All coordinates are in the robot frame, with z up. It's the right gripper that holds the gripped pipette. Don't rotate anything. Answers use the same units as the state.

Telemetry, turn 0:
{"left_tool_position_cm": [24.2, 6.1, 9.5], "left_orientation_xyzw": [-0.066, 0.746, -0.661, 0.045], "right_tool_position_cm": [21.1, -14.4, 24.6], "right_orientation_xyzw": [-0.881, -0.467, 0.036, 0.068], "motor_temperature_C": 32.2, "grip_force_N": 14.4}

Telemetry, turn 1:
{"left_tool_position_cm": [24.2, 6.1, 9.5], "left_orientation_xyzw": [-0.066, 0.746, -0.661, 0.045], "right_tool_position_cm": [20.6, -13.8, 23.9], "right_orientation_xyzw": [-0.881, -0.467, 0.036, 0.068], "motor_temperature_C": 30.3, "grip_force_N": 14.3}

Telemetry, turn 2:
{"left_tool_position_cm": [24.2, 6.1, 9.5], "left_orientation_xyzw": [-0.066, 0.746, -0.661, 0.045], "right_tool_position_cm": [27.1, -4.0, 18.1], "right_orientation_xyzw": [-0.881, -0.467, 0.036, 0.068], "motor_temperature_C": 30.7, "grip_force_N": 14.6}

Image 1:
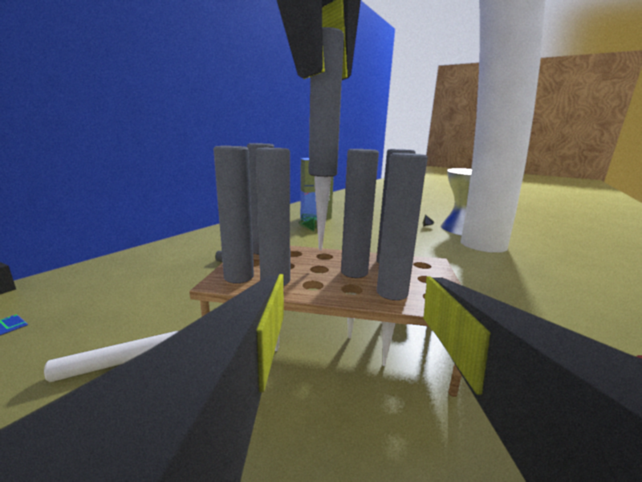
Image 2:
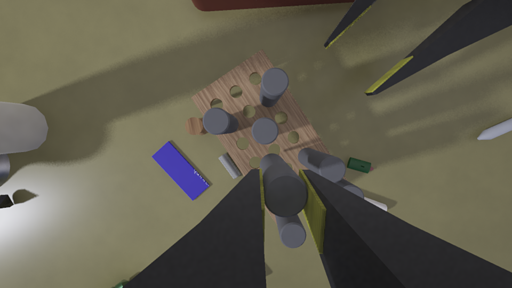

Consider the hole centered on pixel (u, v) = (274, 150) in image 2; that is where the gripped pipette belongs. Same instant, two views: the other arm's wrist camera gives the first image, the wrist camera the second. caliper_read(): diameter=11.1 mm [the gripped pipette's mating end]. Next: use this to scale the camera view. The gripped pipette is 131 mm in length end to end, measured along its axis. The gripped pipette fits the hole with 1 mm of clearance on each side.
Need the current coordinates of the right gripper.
[27.1, -4.0, 18.1]
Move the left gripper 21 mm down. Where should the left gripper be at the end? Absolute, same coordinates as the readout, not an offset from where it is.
[24.2, 6.1, 7.4]
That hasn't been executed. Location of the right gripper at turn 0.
[21.1, -14.4, 24.6]
